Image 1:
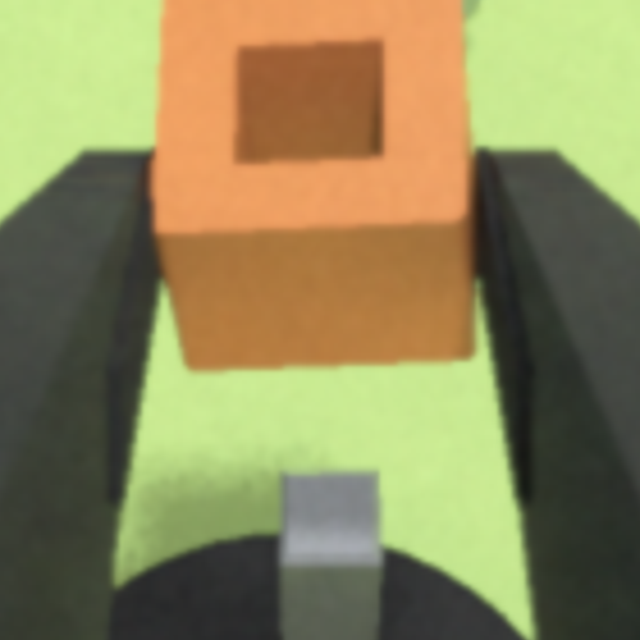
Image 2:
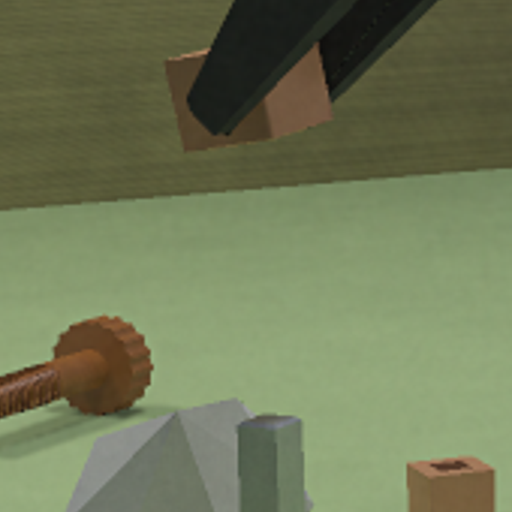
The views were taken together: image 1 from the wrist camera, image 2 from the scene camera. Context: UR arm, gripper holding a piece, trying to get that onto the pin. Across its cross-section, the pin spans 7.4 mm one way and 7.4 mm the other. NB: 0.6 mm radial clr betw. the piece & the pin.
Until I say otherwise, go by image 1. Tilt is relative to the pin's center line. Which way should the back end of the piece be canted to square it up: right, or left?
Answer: It should be canted right.
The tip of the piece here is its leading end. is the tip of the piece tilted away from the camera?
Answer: no
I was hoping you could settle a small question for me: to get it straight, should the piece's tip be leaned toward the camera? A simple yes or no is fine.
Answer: No
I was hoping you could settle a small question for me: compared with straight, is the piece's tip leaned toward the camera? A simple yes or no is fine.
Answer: Yes
